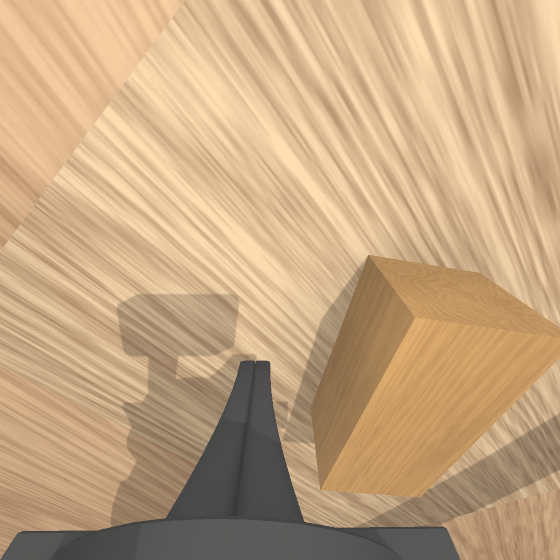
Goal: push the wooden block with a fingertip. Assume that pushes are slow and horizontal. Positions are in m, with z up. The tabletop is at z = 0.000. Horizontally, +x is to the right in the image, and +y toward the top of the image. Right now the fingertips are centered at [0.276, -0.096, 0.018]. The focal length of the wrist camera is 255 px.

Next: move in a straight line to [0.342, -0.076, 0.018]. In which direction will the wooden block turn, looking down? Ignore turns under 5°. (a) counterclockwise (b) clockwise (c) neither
b
